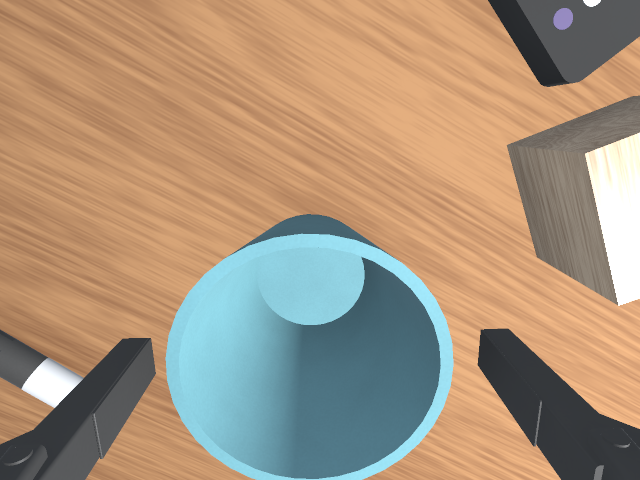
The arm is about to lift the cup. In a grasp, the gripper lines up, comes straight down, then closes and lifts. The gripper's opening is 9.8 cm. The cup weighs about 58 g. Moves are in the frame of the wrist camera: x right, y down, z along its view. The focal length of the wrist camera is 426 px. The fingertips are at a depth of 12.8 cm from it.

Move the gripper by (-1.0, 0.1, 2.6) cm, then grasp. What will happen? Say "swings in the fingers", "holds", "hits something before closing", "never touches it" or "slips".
holds

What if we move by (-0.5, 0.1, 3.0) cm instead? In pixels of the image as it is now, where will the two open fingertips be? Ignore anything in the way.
(172, 336) and (436, 329)

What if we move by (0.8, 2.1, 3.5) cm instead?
(210, 386) and (464, 379)

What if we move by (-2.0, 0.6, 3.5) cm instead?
(136, 347) and (392, 341)

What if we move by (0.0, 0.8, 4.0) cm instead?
(193, 348) and (441, 341)

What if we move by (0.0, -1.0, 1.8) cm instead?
(174, 312) and (459, 305)

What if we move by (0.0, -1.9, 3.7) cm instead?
(190, 280) and (443, 274)

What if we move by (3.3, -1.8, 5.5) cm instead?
(280, 280) and (508, 274)
